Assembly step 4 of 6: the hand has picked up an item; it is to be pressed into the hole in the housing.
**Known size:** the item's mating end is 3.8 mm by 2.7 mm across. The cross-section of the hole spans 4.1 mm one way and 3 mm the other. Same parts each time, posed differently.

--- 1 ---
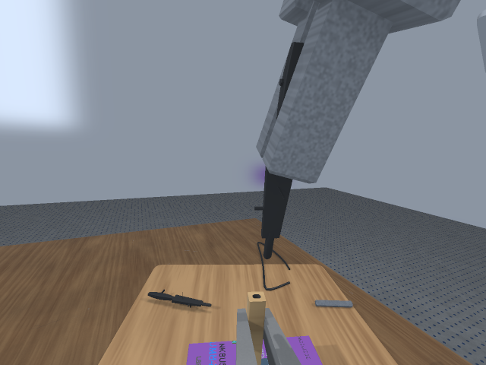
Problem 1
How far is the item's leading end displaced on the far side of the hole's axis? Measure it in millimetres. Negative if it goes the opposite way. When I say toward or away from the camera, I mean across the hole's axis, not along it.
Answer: 1.0

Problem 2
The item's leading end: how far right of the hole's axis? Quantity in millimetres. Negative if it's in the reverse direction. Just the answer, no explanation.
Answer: 3.5

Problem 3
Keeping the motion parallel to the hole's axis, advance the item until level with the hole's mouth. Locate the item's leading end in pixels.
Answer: (264, 295)

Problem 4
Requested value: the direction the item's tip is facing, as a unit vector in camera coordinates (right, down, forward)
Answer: [-0.07, 0.90, 0.43]

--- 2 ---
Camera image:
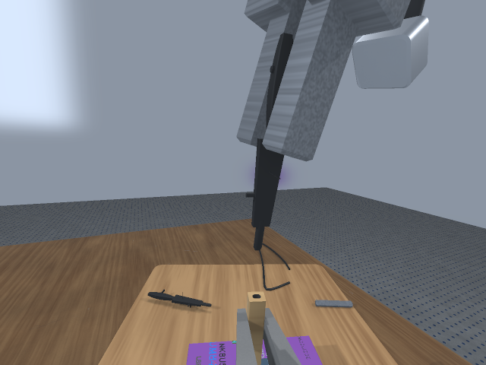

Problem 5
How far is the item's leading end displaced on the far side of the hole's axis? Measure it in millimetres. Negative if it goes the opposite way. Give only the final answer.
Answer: -0.3

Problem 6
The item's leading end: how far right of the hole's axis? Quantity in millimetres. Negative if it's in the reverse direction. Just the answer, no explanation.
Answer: -1.2

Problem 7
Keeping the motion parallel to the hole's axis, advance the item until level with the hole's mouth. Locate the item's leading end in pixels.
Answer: (254, 296)

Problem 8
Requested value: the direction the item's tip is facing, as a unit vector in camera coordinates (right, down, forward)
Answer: [-0.10, 0.95, 0.31]

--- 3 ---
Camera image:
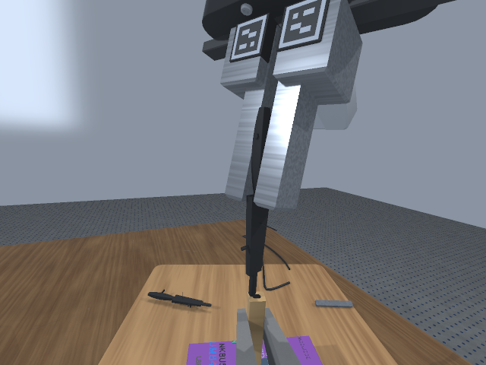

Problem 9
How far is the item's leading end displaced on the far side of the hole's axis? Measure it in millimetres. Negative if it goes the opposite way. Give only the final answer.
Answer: -0.6

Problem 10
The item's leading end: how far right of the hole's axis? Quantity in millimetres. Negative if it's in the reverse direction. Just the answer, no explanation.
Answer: -2.2

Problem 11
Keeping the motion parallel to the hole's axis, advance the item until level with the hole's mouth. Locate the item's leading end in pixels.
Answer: (251, 296)

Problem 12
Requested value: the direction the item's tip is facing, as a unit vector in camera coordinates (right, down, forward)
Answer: [-0.05, 0.97, 0.22]

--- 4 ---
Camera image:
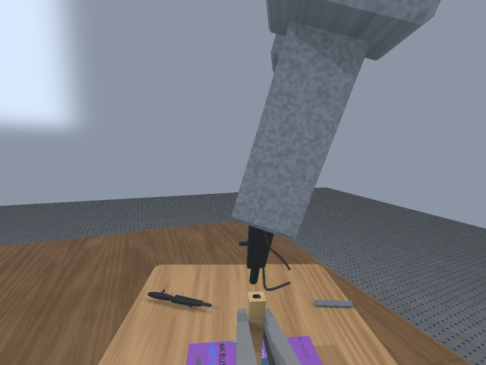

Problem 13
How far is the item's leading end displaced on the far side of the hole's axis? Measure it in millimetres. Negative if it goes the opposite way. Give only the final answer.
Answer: -1.6

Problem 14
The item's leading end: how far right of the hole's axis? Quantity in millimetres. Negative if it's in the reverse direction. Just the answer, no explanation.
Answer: -2.1

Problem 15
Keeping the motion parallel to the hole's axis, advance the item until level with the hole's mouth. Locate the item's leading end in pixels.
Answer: (252, 298)

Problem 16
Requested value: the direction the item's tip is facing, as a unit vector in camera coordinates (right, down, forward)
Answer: [-0.07, 0.83, 0.55]

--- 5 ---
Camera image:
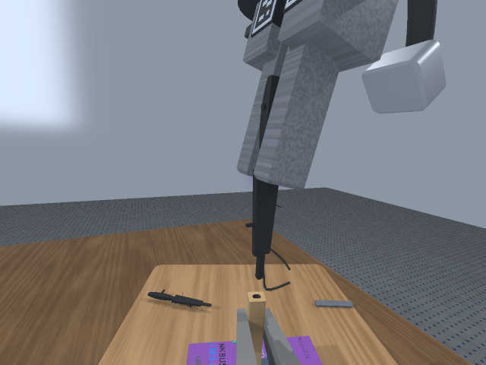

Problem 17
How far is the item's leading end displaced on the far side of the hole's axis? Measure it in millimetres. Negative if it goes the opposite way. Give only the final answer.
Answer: -3.1

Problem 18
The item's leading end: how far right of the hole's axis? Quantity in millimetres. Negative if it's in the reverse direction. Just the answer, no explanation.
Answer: 0.6

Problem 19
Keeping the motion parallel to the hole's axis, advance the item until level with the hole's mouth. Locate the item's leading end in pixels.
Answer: (257, 301)

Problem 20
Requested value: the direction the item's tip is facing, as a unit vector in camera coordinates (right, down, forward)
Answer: [-0.05, 0.98, 0.21]

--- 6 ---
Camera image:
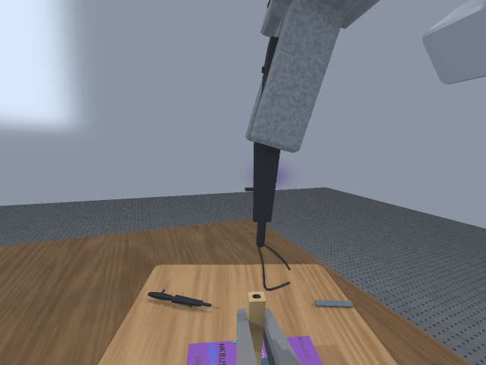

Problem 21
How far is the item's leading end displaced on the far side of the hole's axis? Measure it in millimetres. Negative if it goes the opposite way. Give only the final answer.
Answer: 0.0

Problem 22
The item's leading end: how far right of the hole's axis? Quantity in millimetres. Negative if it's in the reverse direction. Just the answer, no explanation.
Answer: 0.0

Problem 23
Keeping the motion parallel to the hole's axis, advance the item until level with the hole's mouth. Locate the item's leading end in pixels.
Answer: (256, 296)

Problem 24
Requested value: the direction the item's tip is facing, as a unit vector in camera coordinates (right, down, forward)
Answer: [-0.05, 0.98, 0.21]

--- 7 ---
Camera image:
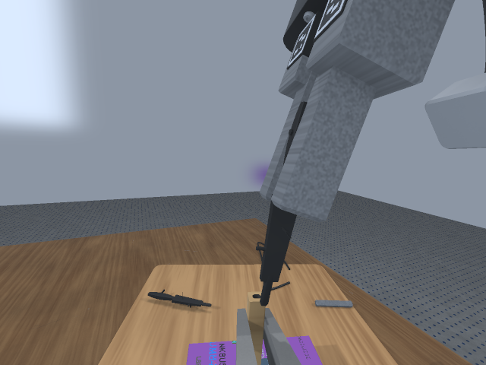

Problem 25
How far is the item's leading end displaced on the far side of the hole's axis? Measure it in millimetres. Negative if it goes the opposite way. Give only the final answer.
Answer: -8.7

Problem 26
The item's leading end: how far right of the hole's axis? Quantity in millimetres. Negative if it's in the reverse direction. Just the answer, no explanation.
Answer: 3.4

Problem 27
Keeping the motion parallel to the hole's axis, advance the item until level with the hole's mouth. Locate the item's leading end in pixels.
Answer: (263, 310)

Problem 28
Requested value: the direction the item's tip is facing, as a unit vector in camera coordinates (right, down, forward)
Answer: [-0.17, 0.97, 0.20]

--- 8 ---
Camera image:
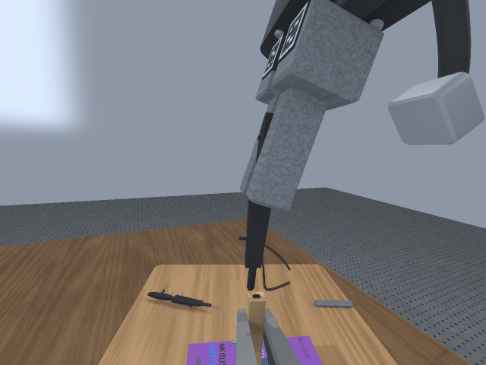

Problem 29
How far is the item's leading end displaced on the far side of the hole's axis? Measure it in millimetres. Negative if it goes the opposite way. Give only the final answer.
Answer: 4.2

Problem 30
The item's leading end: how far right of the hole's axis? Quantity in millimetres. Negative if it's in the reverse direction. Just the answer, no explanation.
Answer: -3.3

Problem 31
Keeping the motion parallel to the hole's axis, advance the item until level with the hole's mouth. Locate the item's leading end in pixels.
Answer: (250, 290)

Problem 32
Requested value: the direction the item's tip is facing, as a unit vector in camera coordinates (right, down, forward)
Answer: [-0.10, 0.98, 0.14]
